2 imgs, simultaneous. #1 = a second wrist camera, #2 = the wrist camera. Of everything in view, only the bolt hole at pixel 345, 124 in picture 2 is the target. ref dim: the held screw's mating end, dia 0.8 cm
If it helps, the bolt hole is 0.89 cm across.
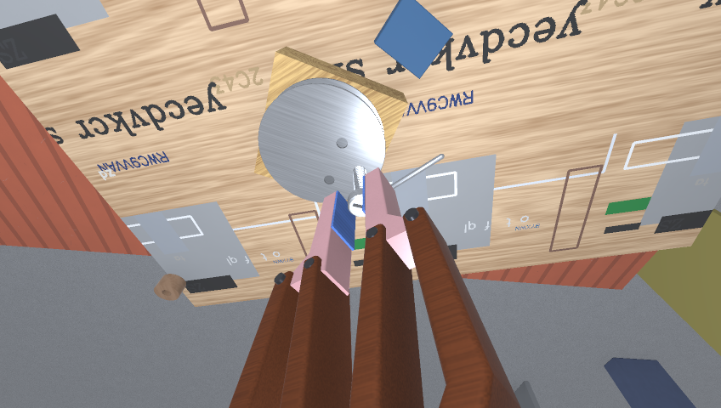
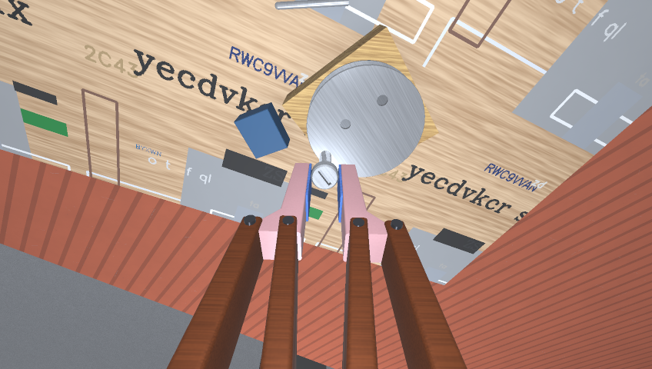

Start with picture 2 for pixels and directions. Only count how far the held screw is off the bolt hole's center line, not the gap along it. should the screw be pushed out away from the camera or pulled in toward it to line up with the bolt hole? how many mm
pushed out away from the camera, 3.0 mm
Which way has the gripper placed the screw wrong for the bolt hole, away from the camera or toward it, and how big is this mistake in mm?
Toward the camera, 3.0 mm.
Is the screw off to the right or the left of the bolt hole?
It's off to the left.
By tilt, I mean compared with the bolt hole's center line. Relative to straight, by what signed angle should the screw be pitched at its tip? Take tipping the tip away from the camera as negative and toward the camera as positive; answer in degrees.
+7°
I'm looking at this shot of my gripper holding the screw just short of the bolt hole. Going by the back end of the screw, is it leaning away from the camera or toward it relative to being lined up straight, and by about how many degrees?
Toward the camera, 7°
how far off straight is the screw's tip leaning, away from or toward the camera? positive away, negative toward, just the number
+7°
